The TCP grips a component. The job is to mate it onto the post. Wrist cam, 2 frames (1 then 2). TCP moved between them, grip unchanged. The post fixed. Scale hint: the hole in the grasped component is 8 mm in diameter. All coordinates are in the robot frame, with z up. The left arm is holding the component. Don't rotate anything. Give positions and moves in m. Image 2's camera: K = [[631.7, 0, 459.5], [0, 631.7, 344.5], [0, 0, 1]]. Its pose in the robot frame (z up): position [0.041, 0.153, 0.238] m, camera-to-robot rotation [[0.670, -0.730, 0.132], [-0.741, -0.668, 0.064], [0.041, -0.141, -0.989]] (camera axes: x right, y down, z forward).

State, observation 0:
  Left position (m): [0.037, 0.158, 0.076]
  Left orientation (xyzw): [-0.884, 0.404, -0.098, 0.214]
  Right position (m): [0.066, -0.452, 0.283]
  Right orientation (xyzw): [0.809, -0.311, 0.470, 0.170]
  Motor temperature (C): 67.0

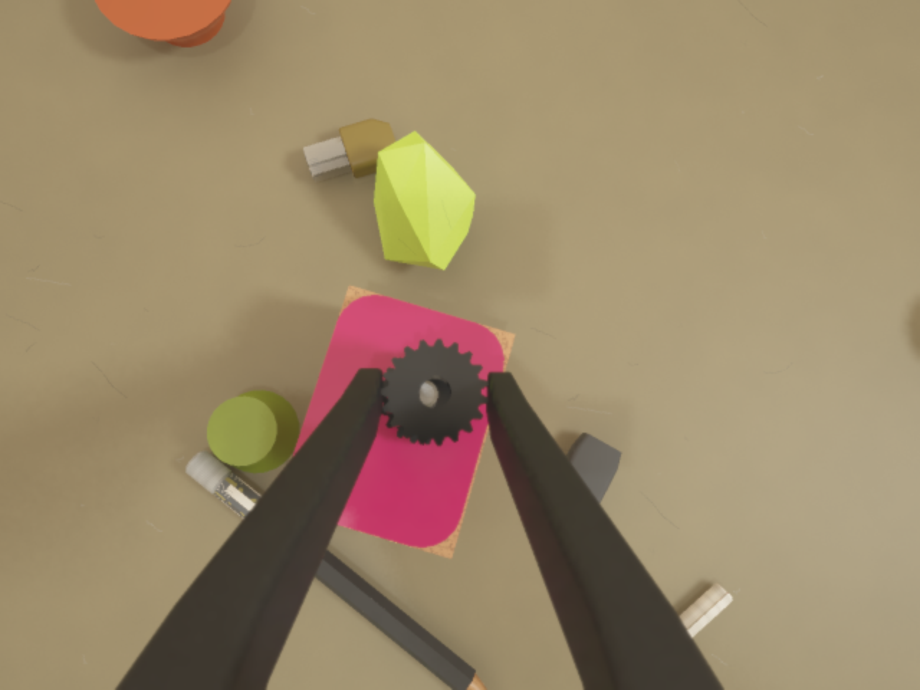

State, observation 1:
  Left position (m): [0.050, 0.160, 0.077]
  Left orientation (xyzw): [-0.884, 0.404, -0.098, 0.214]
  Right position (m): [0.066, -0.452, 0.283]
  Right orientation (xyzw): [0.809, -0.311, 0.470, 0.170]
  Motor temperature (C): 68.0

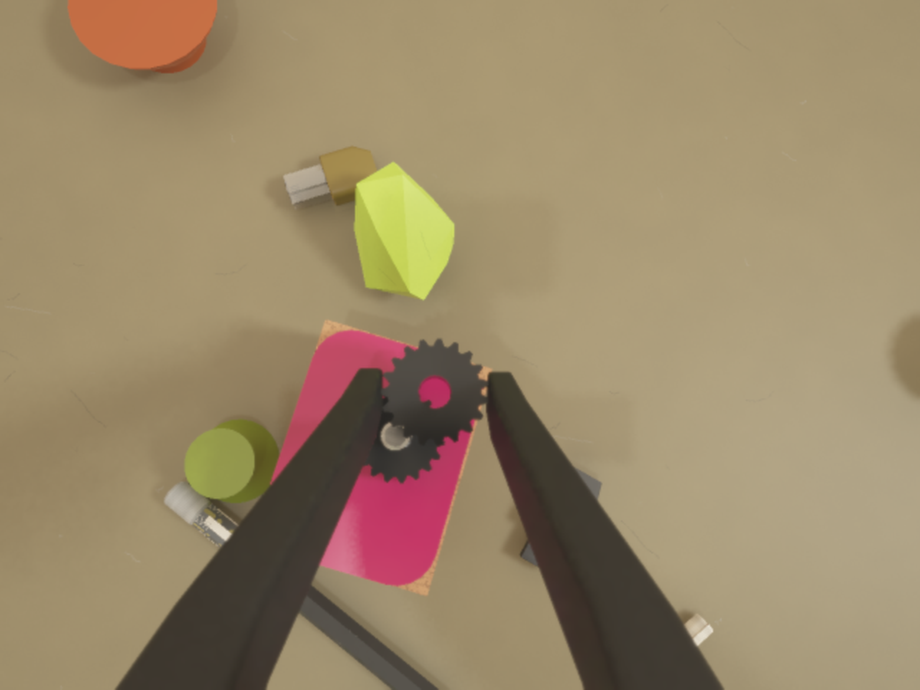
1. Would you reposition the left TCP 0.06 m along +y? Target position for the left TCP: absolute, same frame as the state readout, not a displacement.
[0.050, 0.220, 0.077]
